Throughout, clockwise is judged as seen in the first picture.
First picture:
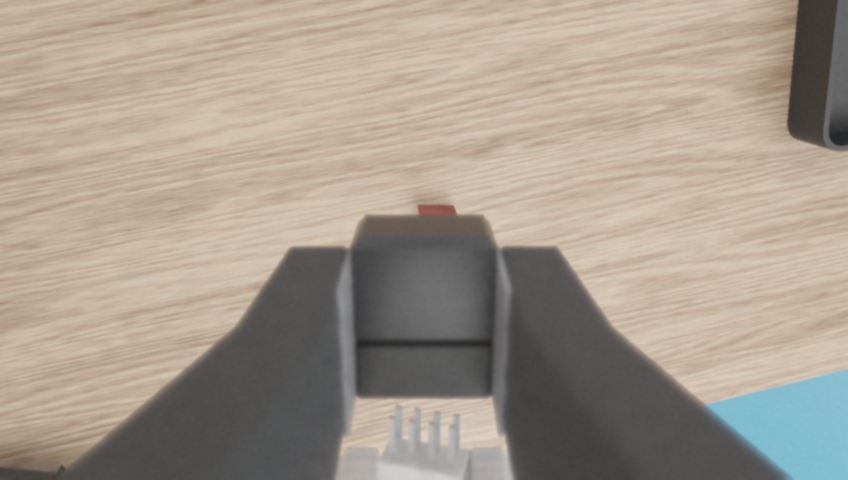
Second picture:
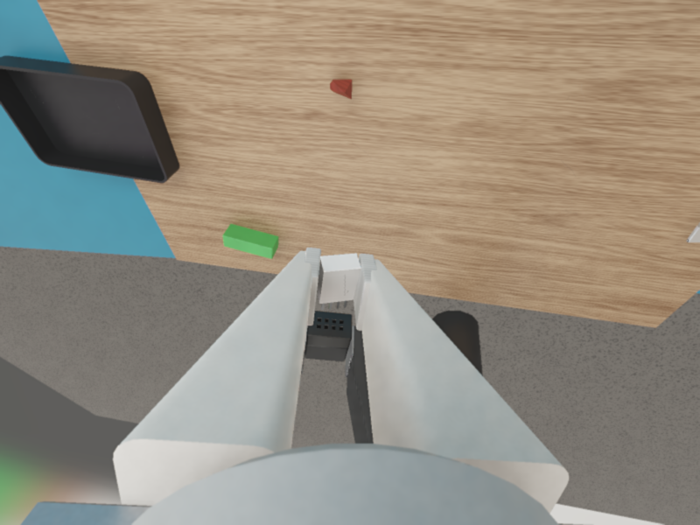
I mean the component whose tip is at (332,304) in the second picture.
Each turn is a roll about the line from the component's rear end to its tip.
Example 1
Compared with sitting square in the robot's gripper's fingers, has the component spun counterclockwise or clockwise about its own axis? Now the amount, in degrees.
Clockwise, 15°
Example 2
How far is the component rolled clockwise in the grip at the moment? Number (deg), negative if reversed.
+15
